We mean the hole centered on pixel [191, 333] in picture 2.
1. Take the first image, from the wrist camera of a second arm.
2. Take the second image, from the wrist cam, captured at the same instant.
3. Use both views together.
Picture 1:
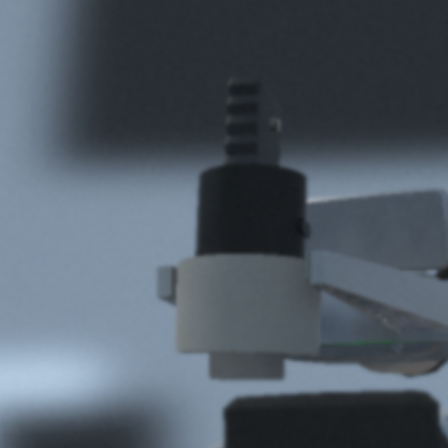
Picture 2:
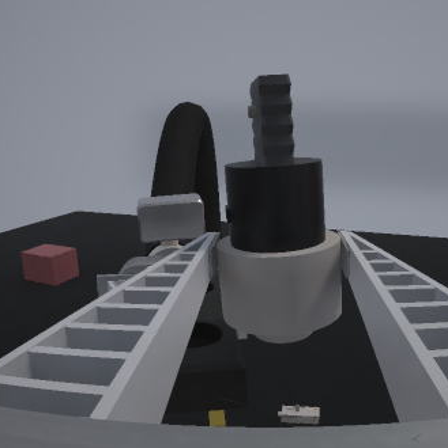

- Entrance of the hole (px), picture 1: [357, 391]
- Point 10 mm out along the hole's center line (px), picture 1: [356, 349]
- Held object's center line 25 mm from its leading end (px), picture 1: [249, 282]
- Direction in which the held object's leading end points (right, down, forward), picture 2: [0.06, 0.97, 0.21]
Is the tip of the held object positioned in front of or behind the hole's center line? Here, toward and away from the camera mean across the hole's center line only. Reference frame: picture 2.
In front
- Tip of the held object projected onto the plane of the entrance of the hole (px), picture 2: [283, 340]
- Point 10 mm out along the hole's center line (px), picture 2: [189, 305]
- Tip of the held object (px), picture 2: [283, 330]
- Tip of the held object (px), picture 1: [246, 379]
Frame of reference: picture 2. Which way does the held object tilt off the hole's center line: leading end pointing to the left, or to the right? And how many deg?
Right, 3°
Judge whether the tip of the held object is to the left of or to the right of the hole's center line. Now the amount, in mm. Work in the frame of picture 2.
Right, 29.8 mm
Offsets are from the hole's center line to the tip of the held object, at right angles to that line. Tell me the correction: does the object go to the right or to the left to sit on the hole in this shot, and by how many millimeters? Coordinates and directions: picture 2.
To the left, 29.8 millimeters
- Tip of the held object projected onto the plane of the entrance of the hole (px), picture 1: [247, 394]
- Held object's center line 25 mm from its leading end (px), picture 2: [279, 254]
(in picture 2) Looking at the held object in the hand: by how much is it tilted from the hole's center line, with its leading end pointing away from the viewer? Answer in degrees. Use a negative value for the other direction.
-1
